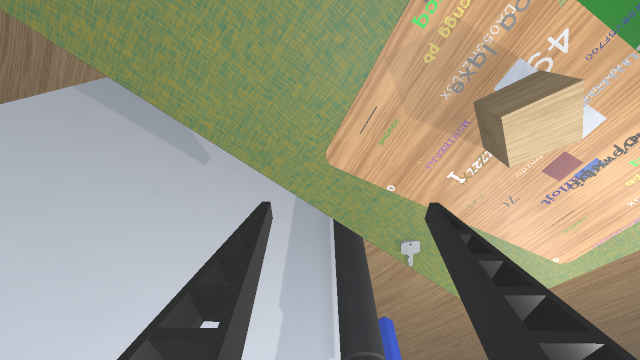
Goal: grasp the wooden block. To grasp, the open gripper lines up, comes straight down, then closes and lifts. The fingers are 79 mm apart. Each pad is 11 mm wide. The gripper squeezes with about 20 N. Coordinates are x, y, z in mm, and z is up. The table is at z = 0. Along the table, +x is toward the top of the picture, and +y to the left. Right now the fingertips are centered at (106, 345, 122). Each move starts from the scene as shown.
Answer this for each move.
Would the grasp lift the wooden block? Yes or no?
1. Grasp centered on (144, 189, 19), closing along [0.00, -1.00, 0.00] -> No
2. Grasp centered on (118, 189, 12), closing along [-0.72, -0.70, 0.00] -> Yes
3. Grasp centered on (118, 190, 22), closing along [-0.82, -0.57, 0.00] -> Yes
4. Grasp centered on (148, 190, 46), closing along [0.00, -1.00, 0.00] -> No
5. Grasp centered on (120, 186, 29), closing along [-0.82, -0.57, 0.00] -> Yes
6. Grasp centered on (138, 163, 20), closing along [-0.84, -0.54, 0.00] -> No
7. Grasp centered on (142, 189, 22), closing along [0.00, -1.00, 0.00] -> No
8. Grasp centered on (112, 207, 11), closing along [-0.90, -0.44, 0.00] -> Yes
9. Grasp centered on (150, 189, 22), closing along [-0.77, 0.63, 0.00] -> No
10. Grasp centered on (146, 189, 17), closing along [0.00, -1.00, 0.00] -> No
